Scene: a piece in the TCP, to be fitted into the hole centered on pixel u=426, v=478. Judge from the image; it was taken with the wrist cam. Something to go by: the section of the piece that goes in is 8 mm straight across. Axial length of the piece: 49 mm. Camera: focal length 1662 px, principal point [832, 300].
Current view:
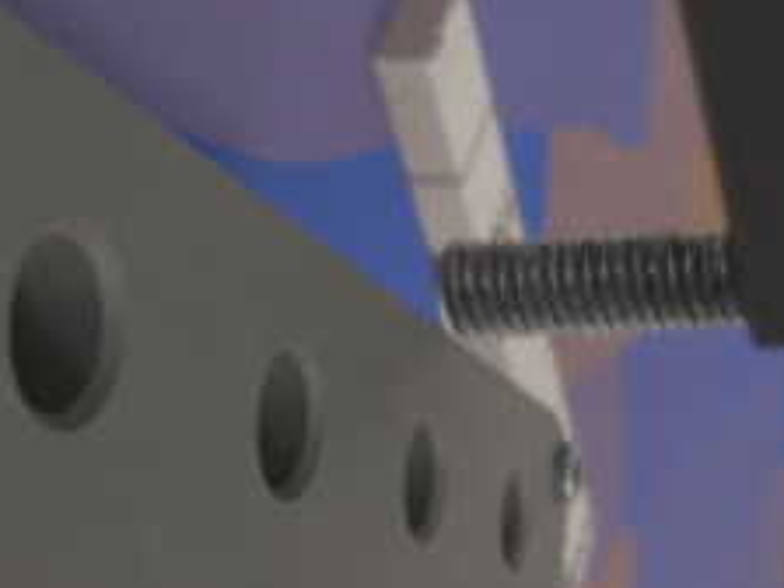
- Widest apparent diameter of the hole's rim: 111 px
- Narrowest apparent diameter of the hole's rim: 36 px
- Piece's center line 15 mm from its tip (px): [641, 282]
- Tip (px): [450, 290]
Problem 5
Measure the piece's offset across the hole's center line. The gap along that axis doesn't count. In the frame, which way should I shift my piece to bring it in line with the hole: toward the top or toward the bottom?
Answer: bottom
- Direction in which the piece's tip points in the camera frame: [-0.99, 0.04, 0.11]
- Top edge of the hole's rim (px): [429, 423]
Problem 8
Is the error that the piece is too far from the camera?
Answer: Yes
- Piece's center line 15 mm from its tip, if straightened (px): [642, 296]
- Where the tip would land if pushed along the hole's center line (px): [445, 290]
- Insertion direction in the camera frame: [-1.00, -0.03, 0.09]
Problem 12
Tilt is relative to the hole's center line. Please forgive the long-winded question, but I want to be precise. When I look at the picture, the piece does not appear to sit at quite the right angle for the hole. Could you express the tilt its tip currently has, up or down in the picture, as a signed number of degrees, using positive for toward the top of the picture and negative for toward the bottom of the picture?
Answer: -4°
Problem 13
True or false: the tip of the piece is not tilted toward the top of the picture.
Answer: True
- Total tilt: 4°
